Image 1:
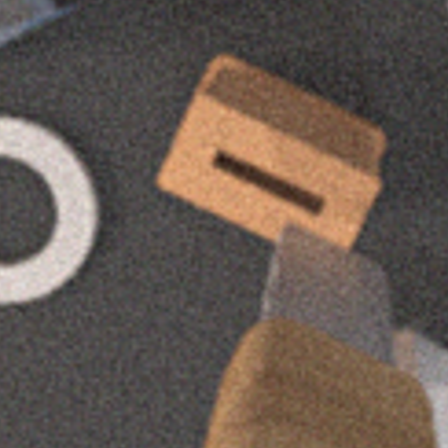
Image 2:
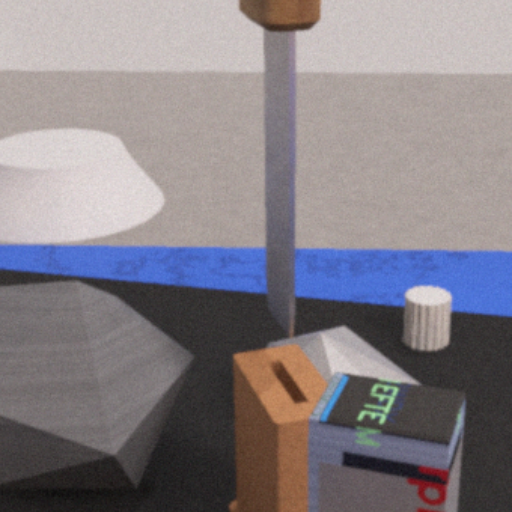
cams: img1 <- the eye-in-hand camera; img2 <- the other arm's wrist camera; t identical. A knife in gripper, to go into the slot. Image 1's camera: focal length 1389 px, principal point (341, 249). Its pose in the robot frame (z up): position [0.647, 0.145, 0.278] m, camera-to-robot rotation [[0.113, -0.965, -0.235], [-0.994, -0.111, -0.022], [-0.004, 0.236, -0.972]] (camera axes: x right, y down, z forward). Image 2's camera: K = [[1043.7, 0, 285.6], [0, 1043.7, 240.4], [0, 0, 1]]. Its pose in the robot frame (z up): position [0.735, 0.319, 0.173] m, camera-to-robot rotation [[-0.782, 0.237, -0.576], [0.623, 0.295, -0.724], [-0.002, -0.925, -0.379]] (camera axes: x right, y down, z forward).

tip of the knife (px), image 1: (333, 244)
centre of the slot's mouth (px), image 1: (268, 183)
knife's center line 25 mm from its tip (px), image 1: (331, 284)
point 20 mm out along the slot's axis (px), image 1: (261, 207)
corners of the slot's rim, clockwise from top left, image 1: (218, 147), (327, 200), (318, 217), (209, 165)
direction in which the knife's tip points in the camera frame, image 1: [0.00, -0.24, 0.97]
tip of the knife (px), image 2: (280, 322)
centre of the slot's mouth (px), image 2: (287, 381)
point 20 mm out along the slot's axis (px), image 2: (287, 303)
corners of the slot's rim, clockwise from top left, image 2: (266, 362), (280, 360), (308, 401), (294, 403)
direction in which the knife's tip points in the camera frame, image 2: [0.00, 0.93, 0.38]
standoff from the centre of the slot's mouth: 8.3 mm
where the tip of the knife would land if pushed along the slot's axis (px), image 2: (280, 353)
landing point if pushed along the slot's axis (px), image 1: (334, 233)
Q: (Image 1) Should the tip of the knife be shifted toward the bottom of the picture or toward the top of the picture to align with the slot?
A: up
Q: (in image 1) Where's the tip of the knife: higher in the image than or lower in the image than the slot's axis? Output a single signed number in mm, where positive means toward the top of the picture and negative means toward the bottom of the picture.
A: -8.5
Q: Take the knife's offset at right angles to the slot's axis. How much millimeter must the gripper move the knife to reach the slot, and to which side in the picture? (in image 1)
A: 10.8 mm to the left
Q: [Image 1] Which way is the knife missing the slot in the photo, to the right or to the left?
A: It's missing it to the right.
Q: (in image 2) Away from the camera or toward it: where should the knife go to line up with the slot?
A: Toward it
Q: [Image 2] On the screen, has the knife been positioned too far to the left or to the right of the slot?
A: It has been positioned too far to the left.
